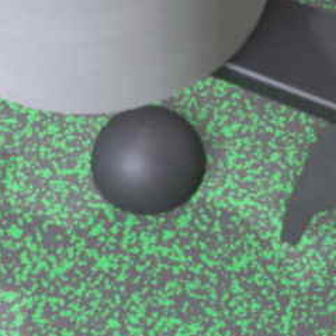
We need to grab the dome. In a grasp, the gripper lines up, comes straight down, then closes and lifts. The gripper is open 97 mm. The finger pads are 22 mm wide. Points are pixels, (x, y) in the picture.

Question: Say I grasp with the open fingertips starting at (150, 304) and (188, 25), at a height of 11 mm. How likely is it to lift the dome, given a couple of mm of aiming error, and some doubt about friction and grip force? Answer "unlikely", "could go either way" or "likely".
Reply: could go either way
